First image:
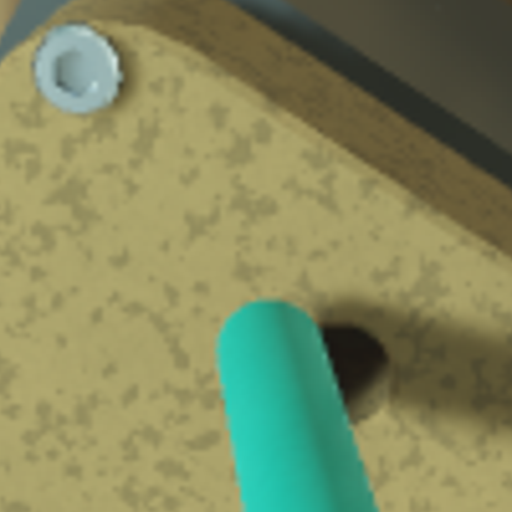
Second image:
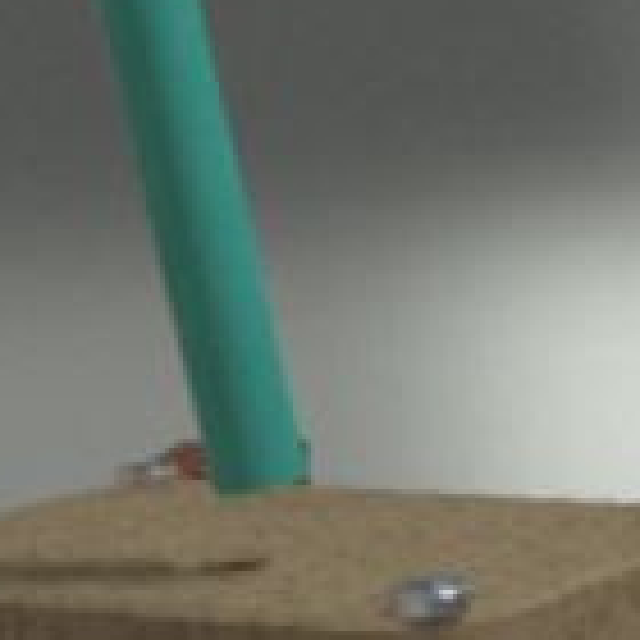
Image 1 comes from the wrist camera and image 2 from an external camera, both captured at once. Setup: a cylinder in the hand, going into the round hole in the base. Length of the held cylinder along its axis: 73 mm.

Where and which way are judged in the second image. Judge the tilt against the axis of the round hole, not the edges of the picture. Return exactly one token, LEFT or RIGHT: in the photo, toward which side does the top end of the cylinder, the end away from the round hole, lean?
LEFT

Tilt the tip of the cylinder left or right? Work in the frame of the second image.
Left

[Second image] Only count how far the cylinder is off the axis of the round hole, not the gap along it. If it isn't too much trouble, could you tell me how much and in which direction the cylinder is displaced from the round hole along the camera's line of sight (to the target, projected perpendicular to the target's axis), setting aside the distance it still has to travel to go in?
4.8 mm toward the camera

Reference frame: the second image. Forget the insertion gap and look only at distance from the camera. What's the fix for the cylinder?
Move it away from the camera.

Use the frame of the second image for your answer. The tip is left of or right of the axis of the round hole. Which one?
right

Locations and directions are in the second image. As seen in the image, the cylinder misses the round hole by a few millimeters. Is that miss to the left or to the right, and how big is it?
To the right, 4.1 mm
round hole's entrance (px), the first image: (339, 378)
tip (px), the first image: (269, 351)
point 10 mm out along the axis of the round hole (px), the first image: (329, 420)
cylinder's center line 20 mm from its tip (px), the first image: (291, 438)
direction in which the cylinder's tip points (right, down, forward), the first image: [-0.17, -0.46, 0.87]
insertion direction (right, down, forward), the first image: [0.00, -0.47, 0.88]
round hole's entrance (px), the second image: (215, 564)
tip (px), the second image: (260, 483)
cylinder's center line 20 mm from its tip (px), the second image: (205, 249)
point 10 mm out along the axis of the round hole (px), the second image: (209, 447)
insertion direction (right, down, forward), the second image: [0.04, 1.00, 0.07]
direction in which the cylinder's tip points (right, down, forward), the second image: [0.21, 0.97, 0.10]
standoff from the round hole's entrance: 7.4 mm
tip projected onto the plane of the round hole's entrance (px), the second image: (265, 571)
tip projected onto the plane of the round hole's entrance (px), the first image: (279, 322)
